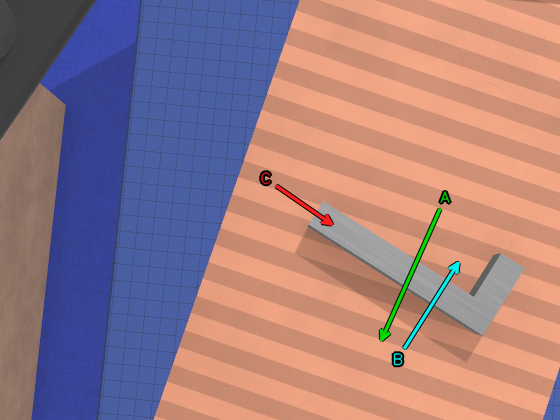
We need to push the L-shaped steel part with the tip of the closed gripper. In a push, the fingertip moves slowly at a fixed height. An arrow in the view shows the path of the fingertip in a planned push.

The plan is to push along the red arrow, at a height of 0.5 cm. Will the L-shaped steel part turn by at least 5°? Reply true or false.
false
